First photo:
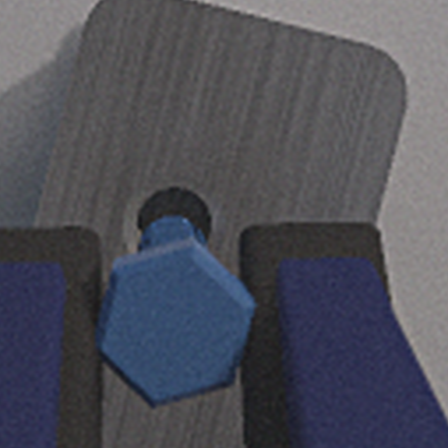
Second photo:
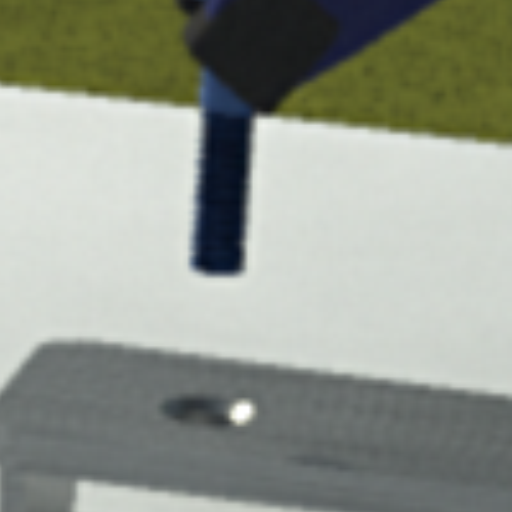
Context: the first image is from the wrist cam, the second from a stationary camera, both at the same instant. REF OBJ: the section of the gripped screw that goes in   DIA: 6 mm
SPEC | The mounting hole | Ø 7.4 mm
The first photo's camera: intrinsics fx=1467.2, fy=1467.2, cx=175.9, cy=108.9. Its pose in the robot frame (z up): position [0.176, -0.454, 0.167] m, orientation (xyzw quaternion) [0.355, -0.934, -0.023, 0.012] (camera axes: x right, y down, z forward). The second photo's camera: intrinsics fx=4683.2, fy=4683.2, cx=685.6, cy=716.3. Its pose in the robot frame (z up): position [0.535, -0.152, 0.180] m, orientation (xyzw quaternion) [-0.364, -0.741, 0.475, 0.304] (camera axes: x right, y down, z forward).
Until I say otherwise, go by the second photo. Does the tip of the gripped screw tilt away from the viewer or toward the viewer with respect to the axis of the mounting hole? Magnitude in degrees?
0 deg

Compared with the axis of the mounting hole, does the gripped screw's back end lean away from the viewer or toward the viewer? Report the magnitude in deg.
0 deg
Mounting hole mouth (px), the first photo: (174, 226)
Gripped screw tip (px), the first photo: (172, 249)
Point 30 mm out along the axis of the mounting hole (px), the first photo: (176, 278)
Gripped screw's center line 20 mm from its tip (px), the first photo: (172, 290)
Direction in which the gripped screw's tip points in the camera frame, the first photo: [0.00, -0.05, 1.00]
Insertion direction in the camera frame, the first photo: [-0.01, -0.05, 1.00]
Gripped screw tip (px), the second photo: (216, 269)
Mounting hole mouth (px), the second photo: (207, 411)
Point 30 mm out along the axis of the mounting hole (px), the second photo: (227, 133)
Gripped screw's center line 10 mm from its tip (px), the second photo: (223, 176)
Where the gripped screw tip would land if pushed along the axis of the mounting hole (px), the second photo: (206, 412)
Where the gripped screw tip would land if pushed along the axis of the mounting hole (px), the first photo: (171, 225)

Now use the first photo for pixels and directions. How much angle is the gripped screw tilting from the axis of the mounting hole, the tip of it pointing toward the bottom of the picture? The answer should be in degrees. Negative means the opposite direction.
0

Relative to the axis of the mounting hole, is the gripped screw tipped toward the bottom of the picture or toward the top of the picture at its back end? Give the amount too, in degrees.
0 deg
